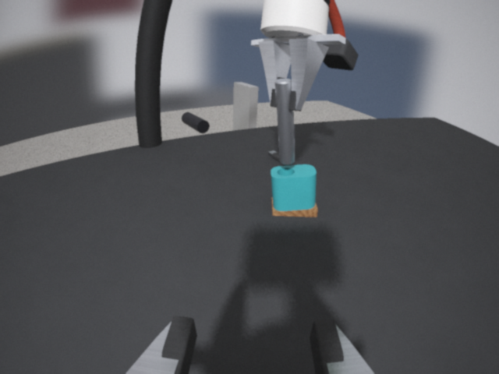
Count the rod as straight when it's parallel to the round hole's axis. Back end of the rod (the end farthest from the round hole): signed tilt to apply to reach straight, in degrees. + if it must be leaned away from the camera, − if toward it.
7°
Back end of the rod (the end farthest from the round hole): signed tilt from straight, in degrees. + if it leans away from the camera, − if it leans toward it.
-7°
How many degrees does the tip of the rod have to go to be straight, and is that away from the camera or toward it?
7°, toward the camera
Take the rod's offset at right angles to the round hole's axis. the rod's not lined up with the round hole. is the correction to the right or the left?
to the left
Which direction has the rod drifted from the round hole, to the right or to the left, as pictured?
It has drifted to the right.
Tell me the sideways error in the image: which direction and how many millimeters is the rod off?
Right, 1.9 mm
